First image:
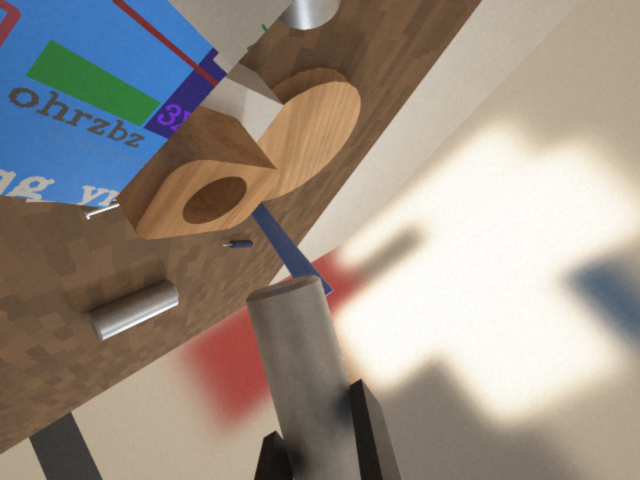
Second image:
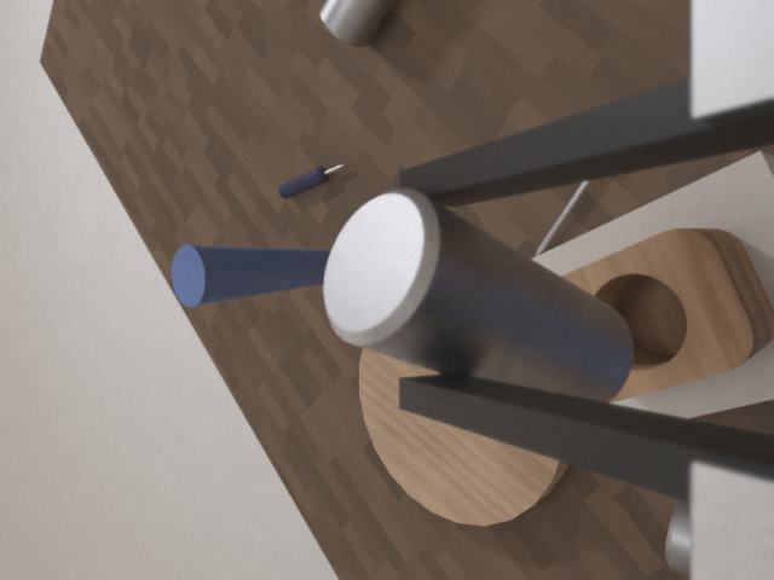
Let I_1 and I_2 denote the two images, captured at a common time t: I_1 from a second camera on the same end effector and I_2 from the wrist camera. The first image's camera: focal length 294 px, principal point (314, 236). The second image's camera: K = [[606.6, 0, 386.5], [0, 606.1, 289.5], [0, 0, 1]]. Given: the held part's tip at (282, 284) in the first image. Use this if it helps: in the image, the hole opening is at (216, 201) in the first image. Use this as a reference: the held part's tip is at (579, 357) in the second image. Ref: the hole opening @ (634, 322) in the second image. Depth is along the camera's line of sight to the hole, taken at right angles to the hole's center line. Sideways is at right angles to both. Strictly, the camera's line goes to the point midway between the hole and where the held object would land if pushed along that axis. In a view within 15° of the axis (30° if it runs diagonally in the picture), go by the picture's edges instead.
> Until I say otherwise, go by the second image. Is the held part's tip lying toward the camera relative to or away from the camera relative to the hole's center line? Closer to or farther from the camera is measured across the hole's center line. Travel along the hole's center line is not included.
toward
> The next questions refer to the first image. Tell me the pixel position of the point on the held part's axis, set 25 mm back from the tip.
(298, 344)
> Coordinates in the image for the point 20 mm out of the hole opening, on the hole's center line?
(240, 235)
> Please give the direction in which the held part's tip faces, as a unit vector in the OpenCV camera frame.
[-0.28, -0.96, 0.04]
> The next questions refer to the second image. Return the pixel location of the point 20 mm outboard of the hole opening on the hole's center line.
(611, 330)
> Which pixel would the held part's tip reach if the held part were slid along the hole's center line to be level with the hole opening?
(643, 333)
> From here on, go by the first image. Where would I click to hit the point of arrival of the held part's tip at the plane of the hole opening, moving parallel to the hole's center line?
(219, 195)
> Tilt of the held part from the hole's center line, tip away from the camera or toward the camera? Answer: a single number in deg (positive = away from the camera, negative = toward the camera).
-14
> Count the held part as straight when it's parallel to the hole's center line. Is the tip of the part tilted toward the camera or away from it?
toward
